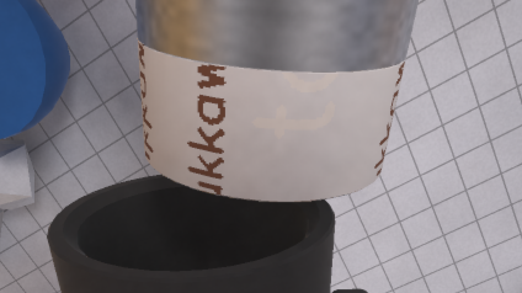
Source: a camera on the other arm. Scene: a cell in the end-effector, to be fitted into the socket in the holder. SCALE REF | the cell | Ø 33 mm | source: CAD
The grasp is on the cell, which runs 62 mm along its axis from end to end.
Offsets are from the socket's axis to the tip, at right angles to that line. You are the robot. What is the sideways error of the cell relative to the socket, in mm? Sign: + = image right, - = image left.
+10.6 mm

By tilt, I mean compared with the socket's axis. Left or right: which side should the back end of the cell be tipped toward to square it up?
Left

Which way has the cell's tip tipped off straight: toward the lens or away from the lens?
Away from the lens, by 3.7°.
